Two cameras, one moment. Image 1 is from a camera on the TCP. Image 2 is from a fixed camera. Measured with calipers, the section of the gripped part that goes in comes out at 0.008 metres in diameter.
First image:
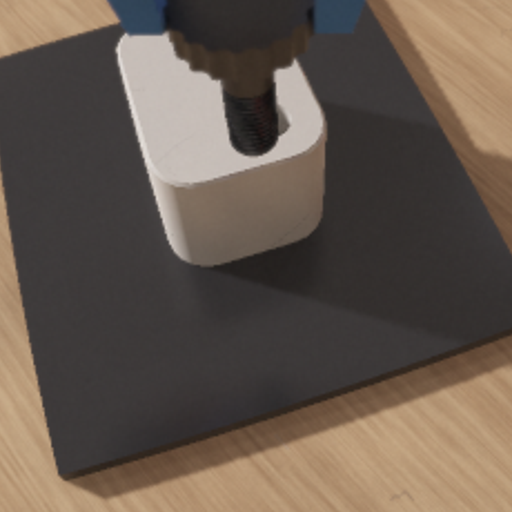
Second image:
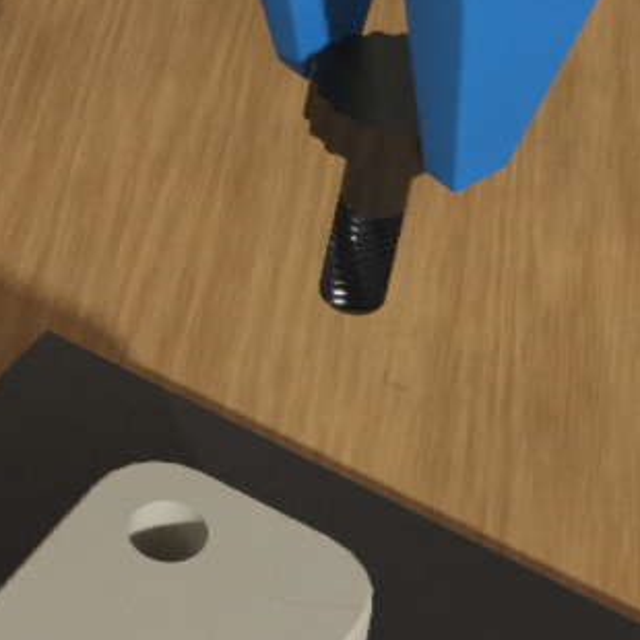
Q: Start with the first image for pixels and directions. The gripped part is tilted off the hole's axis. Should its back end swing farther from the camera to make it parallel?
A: yes

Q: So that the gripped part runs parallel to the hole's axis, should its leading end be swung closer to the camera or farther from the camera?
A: closer

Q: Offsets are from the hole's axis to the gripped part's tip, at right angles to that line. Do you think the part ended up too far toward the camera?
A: Yes

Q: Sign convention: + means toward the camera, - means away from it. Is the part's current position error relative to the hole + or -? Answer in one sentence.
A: The error is +.
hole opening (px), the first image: [267, 120]
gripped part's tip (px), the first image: [254, 137]
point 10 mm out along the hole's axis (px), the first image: [265, 86]
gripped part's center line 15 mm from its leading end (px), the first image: [247, 76]
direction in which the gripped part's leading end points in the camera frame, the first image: [0.02, 0.46, 0.89]
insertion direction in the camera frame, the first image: [0.01, 0.51, 0.86]
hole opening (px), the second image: [167, 531]
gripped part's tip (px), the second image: [351, 294]
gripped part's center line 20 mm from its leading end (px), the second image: [381, 160]
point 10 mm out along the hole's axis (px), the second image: [173, 473]
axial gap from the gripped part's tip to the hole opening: 25.6 mm
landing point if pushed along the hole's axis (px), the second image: [328, 446]
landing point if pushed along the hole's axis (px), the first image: [261, 224]
